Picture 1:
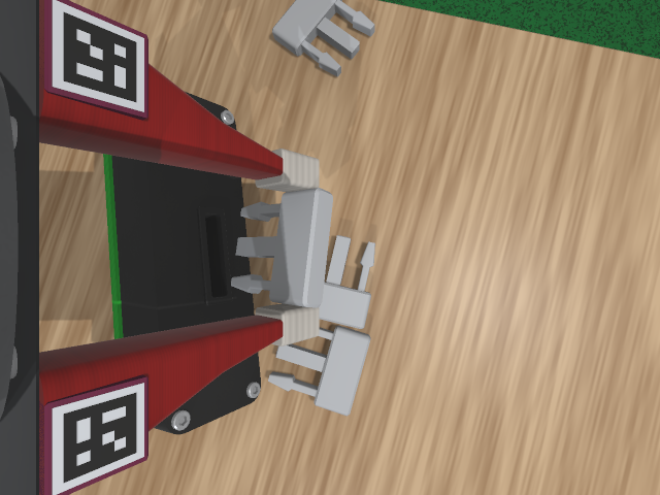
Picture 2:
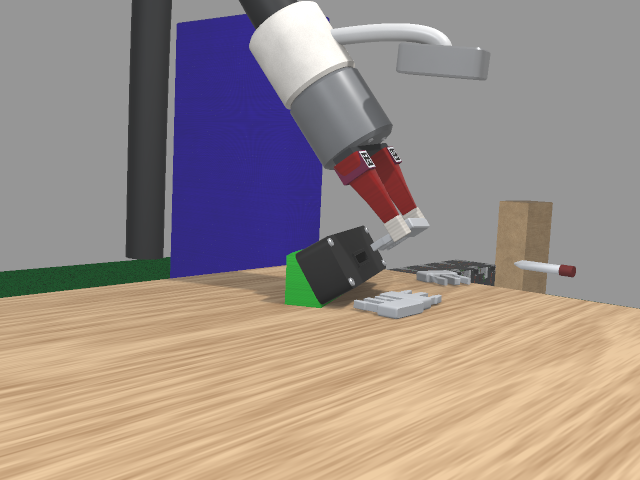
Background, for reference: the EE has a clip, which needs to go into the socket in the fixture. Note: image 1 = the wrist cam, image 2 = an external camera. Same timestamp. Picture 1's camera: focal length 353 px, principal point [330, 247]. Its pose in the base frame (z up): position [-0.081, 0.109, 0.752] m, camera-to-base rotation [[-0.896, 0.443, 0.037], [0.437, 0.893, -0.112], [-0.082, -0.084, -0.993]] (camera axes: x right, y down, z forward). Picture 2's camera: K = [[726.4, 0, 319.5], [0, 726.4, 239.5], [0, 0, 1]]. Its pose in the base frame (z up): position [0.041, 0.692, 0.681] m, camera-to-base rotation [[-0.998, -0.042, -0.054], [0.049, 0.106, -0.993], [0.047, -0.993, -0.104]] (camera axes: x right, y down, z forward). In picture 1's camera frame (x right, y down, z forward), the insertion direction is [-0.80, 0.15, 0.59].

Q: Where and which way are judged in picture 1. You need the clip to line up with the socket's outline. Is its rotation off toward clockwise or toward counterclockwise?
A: It's off toward clockwise.

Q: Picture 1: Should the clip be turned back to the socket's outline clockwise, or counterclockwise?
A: counterclockwise

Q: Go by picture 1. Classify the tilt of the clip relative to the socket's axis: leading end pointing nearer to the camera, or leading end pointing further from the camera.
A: further

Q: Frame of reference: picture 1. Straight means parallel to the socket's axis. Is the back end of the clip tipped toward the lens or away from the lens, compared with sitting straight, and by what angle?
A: Toward the lens, 5°

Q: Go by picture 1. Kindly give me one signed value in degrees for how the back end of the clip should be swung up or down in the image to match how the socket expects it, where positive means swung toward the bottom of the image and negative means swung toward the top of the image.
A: -8°

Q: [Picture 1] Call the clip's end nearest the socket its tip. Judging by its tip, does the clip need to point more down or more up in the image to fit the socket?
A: down

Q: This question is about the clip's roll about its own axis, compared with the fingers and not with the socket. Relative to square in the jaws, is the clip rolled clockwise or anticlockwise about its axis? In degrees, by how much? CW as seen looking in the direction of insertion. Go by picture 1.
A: clockwise, 9°

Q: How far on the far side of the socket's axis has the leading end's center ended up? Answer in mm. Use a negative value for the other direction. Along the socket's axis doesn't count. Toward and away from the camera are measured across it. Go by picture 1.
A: +0.1

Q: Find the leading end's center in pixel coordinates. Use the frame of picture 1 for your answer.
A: [242, 247]

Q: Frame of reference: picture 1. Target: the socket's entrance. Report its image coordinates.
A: [216, 255]

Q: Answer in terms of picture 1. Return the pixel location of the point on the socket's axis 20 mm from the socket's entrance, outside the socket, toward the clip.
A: [246, 248]

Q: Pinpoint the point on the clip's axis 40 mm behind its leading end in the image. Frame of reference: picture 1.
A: [315, 247]

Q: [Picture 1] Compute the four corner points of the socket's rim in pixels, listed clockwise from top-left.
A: [204, 212], [220, 214], [227, 296], [212, 298]

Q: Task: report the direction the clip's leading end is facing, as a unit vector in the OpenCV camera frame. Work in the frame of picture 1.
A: [-0.76, 0.00, 0.65]

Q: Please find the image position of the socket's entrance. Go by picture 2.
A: [361, 257]

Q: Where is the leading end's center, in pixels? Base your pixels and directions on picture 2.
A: [379, 247]

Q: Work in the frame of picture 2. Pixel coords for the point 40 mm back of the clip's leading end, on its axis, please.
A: [417, 223]

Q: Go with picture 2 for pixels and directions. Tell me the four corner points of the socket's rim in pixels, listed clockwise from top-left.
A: [354, 255], [364, 250], [368, 258], [359, 263]

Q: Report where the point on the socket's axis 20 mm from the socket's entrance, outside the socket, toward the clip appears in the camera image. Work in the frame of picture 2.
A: [382, 246]

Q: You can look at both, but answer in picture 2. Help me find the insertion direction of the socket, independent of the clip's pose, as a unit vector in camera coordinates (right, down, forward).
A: [-0.84, 0.46, 0.29]

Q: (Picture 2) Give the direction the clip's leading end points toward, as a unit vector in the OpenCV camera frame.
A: [-0.75, 0.50, 0.42]

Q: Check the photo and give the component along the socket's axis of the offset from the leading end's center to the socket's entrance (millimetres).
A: 17.6 mm

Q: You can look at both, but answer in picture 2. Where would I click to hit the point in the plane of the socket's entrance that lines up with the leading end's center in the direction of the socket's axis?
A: [362, 256]

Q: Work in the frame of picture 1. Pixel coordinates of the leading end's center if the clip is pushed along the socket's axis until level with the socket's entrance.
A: [216, 253]
